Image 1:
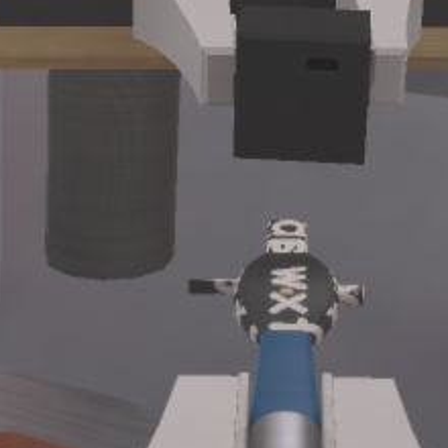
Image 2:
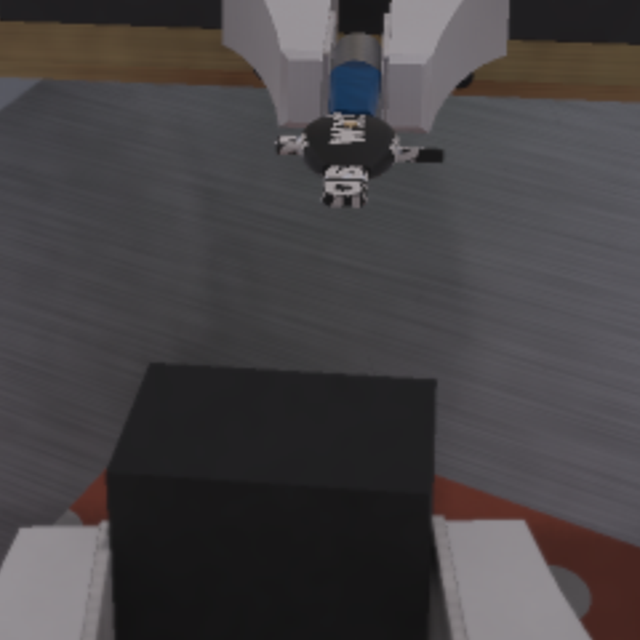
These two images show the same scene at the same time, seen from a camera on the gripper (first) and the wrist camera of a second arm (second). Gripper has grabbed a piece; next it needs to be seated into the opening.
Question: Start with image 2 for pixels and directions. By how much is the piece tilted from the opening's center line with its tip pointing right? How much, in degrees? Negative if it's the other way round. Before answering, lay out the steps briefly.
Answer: Tip at x=343, y=201
50 mm back along its center line: x=357, y=61
If it were straight, that would be at x=374, y=56
The difference has a component of 15.5 px left
At about 6.99 px/mm, that's 15.5 / 6.99 = 2.2 mm
Its rear end leans asin(2.2 / 50) = 3° that way, so its tip points right
So: +3

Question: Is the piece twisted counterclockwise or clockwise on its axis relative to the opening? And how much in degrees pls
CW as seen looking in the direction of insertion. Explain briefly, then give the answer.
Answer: Across its tip, its midline runs from x=321, y=200 to x=365, y=202
Matched to the opening, that would run from x=321, y=200 to x=365, y=201
So it's rolled about 1° counterclockwise
So: 1° counterclockwise

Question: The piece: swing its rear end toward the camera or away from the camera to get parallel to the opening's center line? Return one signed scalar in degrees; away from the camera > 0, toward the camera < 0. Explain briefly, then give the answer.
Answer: Tip at x=343, y=201
50 mm back along its center line: x=357, y=61
If it were straight, that would be at x=374, y=56
The difference has a component of 8.3 px away from the camera
At about 6.58 px/mm, that's 8.3 / 6.58 = 1.3 mm
Its rear end leans asin(1.3 / 50) = 1° that way, so its tip points toward the camera
So: -1

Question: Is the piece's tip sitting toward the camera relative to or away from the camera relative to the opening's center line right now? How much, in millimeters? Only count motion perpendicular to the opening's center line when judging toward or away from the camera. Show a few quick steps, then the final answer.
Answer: Image 2: tip at x=343, y=201, opening at x=251, y=416
Image 1: tip at x=287, y=224, opening at x=322, y=65
Let g be the gap along the axis, d the offset away from image 2's camera, and s the offset to the right in image 2
s ≈ 3.7 mm
In image 2 it looks 25.4 mm out along the axis: 0.55 g - 0.84 d + 0.02 s = 25.4
In image 1 it looks 20.8 mm out along the axis: 0.35 g + 0.91 d + 0.22 s = 20.8
Solving: g = 50.1 mm, d = 2.7 mm
So: 2.7 mm away

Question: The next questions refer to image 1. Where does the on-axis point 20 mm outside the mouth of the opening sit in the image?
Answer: x=318, y=110

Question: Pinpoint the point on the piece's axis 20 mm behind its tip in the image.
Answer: x=286, y=312

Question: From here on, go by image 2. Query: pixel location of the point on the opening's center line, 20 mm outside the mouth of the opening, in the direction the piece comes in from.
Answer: x=282, y=299

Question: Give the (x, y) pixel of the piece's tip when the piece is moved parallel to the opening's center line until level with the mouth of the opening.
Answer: x=289, y=455

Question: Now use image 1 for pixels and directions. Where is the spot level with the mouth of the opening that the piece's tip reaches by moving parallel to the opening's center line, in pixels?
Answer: x=303, y=83

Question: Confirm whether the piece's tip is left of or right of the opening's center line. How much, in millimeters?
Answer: 2.9 mm left

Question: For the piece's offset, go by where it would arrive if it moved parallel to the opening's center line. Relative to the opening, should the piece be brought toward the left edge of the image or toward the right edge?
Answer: It should be brought toward the right edge.

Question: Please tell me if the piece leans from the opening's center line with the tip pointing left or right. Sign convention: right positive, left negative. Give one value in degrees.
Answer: -3

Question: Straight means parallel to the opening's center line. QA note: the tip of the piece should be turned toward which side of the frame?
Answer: Right
